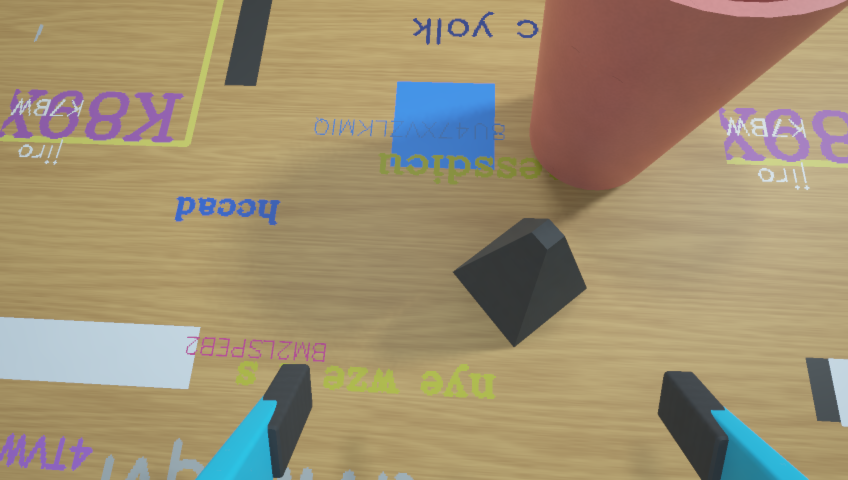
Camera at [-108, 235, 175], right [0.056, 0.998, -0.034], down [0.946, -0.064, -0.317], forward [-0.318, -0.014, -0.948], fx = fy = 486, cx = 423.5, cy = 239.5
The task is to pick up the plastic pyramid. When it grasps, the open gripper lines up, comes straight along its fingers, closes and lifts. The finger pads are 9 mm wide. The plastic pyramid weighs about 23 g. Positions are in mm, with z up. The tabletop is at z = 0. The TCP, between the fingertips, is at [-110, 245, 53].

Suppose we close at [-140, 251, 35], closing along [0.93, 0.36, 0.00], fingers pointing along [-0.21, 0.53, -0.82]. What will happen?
The fingers miss it, and close on air.
